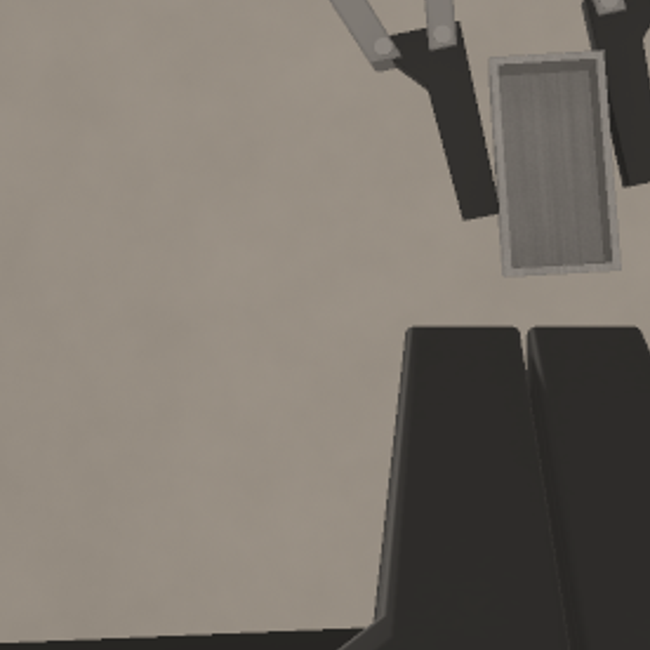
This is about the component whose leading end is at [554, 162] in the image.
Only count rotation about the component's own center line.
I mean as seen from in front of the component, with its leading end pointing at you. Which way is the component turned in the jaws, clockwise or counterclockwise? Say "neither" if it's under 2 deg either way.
Clockwise
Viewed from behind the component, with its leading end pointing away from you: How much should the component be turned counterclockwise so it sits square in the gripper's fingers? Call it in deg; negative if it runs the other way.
-8
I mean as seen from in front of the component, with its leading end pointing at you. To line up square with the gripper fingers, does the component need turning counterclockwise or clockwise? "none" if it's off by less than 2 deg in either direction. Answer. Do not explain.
Counterclockwise
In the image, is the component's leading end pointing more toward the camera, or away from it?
Toward
